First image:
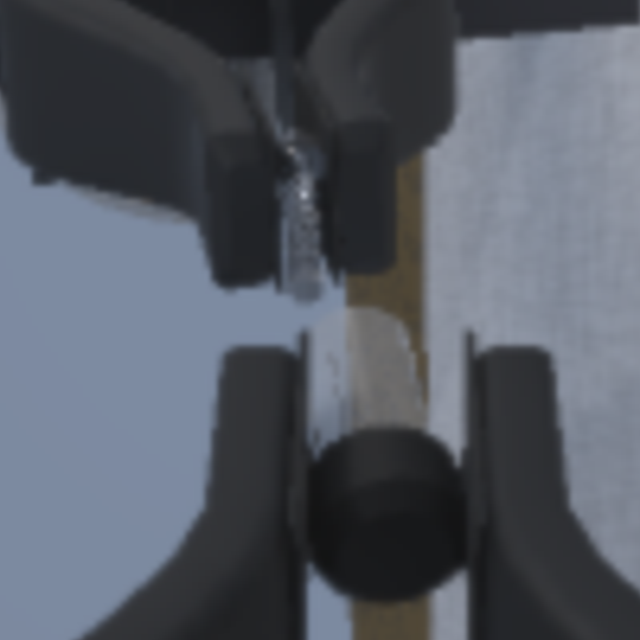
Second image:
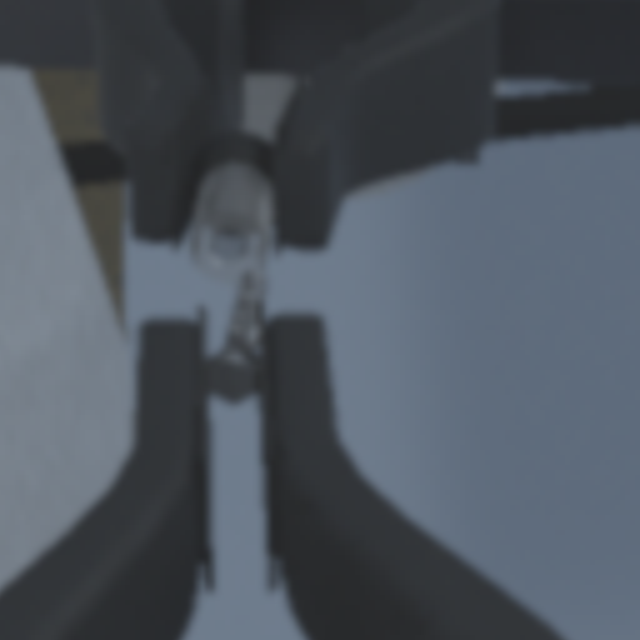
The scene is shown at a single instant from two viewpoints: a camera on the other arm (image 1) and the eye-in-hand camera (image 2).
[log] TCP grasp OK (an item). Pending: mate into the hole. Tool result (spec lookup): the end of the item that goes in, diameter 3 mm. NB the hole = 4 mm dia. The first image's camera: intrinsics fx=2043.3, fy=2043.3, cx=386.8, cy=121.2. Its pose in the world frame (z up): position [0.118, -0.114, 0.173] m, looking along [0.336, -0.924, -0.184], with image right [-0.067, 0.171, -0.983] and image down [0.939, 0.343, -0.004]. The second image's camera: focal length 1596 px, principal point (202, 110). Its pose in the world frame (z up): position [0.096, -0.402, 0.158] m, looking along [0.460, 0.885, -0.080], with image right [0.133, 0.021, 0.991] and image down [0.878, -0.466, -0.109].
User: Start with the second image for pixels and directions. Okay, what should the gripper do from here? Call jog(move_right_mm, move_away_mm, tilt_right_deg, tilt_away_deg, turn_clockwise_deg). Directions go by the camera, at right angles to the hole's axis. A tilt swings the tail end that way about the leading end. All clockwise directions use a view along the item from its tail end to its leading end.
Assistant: jog(-3.0, 0.4, 3, 0, 0)
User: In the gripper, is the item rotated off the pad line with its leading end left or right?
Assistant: Right
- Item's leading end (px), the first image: (306, 290)
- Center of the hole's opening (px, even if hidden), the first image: (355, 350)
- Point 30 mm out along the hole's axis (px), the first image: (317, 155)
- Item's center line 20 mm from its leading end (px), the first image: (295, 163)
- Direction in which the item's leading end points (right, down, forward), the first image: [0.08, 0.50, -0.86]
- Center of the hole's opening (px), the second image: (229, 248)
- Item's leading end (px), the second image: (253, 281)
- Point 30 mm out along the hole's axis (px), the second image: (210, 378)
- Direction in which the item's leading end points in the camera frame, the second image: [0.12, -0.31, 0.94]
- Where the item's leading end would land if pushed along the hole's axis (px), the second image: (257, 248)
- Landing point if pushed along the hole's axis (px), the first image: (317, 353)
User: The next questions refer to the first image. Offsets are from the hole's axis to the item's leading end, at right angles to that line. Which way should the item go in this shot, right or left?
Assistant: It should go right.
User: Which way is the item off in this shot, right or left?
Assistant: It's off to the left.
